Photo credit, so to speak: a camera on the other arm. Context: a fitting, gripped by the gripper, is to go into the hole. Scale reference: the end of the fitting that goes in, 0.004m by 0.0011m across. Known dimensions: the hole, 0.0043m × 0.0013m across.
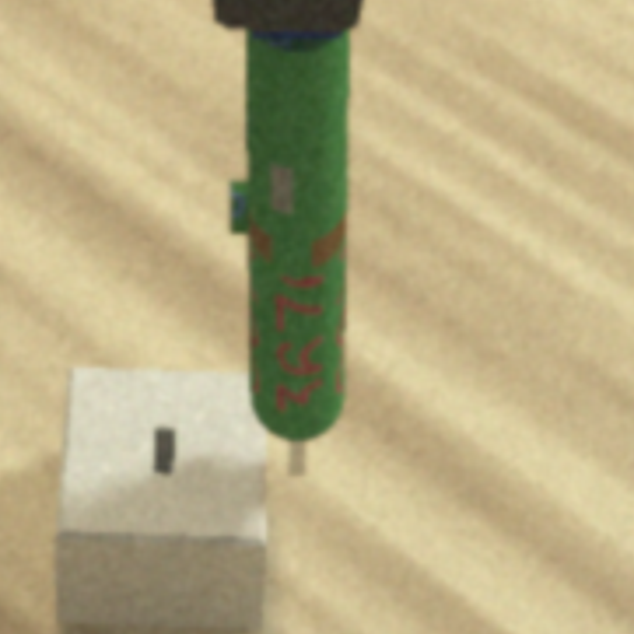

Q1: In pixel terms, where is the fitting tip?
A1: (297, 456)
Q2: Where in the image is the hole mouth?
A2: (164, 449)
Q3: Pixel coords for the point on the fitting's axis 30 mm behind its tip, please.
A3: (297, 67)
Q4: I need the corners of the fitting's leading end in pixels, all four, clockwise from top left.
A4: (288, 435), (305, 435), (305, 477), (289, 477)
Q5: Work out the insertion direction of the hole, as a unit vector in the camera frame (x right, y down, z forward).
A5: [0.00, 0.74, 0.67]
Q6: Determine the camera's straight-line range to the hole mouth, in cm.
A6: 18.3 cm
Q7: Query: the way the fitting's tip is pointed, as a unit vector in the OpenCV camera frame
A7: [0.05, 0.75, 0.66]
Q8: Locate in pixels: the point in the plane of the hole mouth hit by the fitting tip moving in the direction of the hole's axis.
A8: (296, 471)
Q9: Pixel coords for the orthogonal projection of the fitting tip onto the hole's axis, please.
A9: (164, 435)
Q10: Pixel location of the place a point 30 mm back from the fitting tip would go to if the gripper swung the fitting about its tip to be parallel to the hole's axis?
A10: (323, 72)
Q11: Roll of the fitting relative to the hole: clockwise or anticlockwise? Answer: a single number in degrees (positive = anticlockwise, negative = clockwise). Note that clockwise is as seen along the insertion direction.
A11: 0.0
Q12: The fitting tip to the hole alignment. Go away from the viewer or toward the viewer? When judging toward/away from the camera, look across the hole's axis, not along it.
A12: away
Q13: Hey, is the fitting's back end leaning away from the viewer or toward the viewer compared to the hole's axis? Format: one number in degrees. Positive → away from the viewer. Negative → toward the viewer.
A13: 0.8
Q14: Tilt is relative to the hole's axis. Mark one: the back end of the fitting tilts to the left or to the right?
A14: left
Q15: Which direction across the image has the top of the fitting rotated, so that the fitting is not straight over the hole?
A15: Left
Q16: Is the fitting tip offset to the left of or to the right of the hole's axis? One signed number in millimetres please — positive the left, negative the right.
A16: -8.6
